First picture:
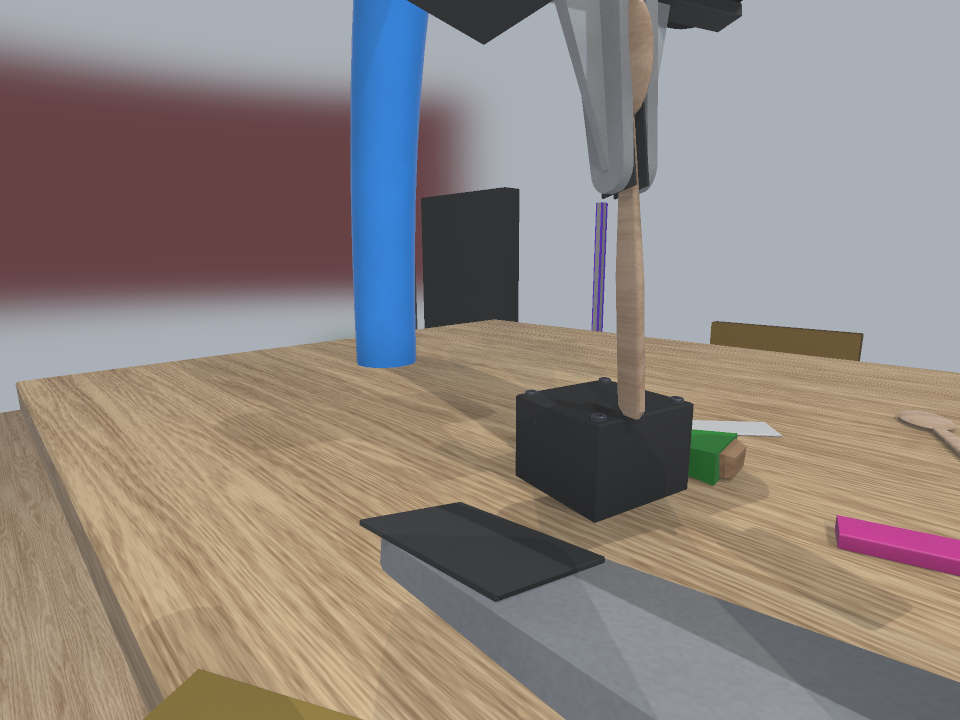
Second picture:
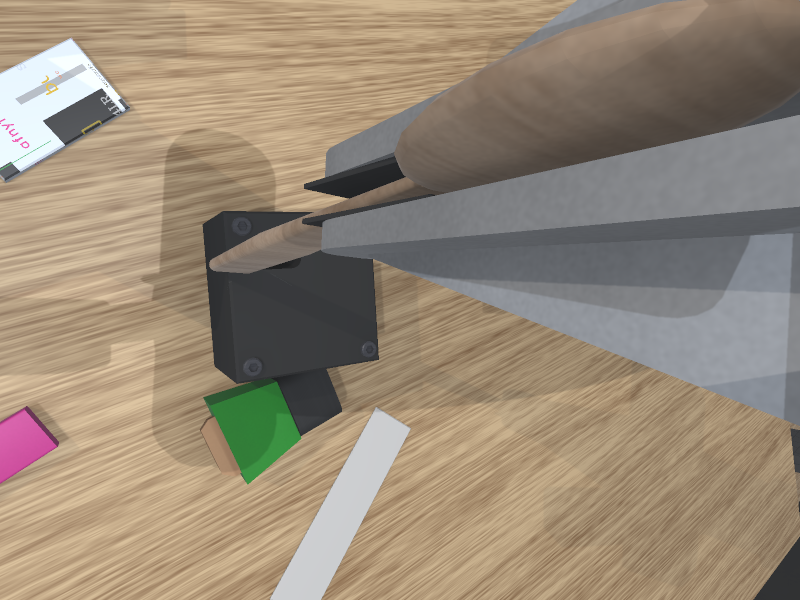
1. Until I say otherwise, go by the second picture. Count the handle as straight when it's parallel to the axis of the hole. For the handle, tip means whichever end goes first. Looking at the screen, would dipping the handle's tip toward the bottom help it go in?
No

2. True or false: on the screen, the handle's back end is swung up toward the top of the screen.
True

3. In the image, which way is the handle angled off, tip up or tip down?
Tip down

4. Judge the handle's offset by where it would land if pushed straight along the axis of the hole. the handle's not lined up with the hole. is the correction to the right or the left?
to the right

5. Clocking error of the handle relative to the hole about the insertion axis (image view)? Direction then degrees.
CW 7 deg

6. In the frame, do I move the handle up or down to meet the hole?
up

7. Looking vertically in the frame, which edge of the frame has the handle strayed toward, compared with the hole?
The bottom edge

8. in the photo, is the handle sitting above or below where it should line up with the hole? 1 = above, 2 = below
2
